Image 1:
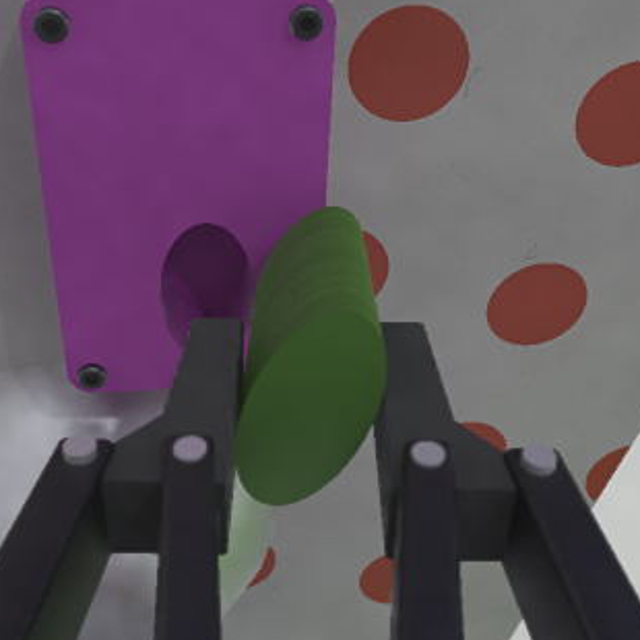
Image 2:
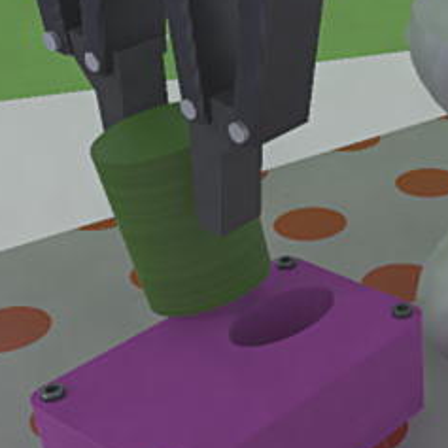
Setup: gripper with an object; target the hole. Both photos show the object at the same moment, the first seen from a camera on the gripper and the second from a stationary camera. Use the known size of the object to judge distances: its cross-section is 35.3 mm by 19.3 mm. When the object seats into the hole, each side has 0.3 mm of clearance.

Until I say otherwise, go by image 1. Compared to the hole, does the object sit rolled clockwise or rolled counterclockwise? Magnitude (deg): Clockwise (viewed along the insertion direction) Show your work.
Across its tip, its midline runs from [265, 264] to [349, 301]
Matched to the hole, that would run from [261, 282] to [354, 283]
So it's rolled about 24° clockwise
Final answer: 24 degrees clockwise
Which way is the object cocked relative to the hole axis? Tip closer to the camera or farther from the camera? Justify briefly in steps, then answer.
If it were straight, the object would be seen about 36° from end-on
It's seen about 21° from end-on
Its tail end leans 36 - 21 = 15° closer to the camera, so its tip points farther from the camera
Final answer: Farther
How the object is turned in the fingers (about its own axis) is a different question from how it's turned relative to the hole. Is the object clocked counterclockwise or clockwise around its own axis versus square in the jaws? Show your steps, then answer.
Across its tip, its midline runs from [265, 264] to [349, 301]
Square in the fingers, that would run from [261, 282] to [354, 283]
So it's rolled about 24° clockwise
Final answer: Clockwise
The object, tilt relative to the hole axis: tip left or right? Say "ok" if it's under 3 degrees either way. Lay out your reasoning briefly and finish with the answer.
Tip at [307, 283]
50 mm back along its center line: [309, 400]
If it were straight, that would be at [345, 462]
The difference has a component of 30.3 px left
At about 6.32 px/mm, that's 30.3 / 6.32 = 4.8 mm
Its tail end leans asin(4.8 / 50) = 6° that way, so its tip points right
Final answer: Right
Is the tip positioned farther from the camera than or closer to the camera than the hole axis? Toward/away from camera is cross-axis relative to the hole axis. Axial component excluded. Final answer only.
Closer
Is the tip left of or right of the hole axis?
Right
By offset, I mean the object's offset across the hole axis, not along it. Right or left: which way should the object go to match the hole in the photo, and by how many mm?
Left, 21.1 mm
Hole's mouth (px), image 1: [207, 295]
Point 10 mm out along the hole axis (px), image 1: [208, 323]
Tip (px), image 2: [211, 283]
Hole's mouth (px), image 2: [283, 315]
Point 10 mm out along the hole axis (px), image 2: [279, 284]
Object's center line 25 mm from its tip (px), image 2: [190, 217]
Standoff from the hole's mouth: 5.9 mm
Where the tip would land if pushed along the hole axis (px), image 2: [214, 301]
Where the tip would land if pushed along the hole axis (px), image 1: [304, 266]
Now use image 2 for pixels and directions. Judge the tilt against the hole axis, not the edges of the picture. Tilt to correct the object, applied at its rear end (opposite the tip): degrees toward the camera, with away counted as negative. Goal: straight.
-15°
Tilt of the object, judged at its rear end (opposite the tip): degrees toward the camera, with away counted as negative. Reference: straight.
15°
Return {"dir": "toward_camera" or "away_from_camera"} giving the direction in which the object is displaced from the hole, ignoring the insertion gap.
{"dir": "away_from_camera"}
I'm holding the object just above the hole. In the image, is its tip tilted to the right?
Yes
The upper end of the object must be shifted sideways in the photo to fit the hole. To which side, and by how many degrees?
Right, 6°
